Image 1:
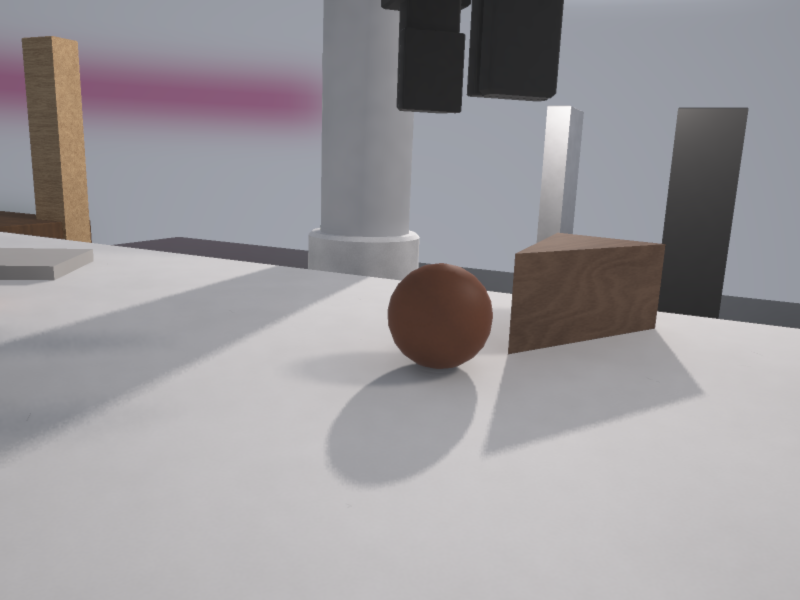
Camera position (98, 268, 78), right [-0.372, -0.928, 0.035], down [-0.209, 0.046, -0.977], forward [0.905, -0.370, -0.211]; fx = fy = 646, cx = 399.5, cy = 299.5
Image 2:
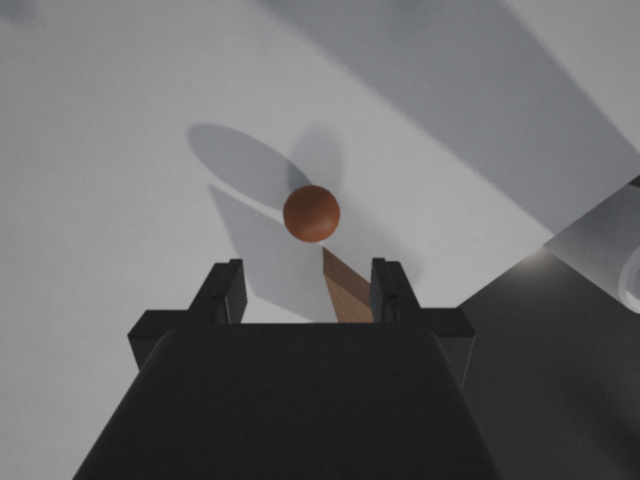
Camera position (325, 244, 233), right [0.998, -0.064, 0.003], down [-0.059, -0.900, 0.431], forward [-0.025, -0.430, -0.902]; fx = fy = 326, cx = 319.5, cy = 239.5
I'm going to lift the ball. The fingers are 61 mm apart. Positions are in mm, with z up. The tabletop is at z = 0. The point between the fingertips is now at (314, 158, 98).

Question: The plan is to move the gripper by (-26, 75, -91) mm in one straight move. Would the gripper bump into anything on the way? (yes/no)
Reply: no
